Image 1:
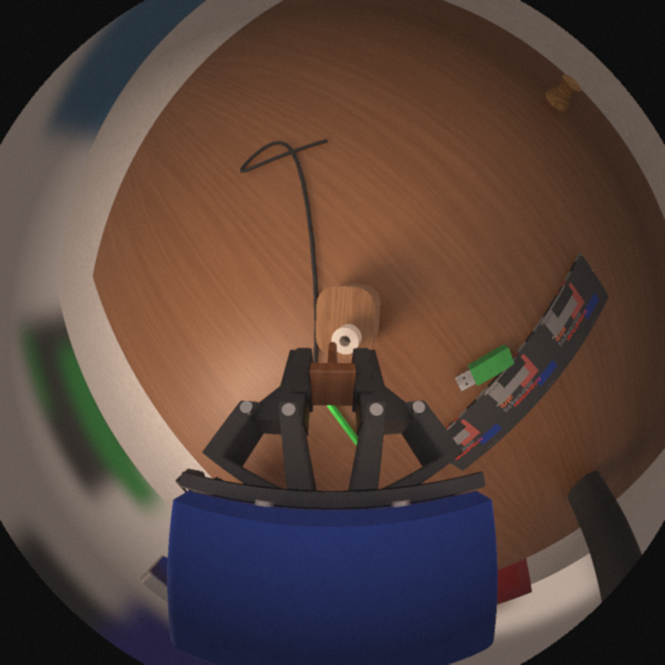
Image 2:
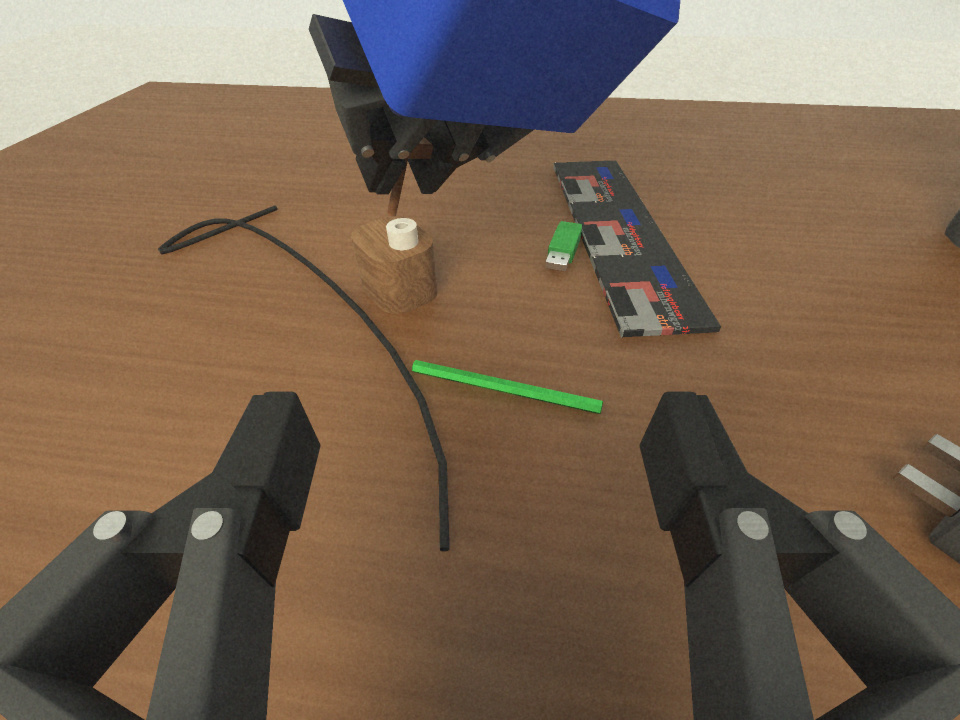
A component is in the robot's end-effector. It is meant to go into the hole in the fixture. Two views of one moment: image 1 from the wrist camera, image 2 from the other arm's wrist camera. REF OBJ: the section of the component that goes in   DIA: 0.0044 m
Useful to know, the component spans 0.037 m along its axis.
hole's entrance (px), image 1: (344, 341)
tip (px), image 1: (332, 345)
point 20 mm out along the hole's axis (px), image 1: (334, 353)
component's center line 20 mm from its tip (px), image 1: (332, 366)
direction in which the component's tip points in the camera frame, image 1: [0.00, -0.39, 0.92]
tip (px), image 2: (391, 214)
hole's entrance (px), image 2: (401, 225)
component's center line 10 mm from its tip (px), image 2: (395, 194)
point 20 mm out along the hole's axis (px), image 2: (395, 185)
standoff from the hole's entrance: 7.8 mm
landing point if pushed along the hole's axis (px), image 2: (393, 228)
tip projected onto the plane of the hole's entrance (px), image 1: (336, 341)
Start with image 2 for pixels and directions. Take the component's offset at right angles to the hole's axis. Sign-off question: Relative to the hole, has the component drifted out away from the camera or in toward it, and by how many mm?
In toward the camera, 2.5 mm
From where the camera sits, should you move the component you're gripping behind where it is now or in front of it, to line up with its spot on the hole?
Behind
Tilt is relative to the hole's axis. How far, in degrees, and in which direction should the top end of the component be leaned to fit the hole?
19° to the left
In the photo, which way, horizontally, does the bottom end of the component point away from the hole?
Left
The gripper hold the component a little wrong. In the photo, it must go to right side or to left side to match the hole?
Right side
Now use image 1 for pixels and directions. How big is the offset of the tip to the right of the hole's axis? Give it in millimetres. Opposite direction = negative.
-4.5
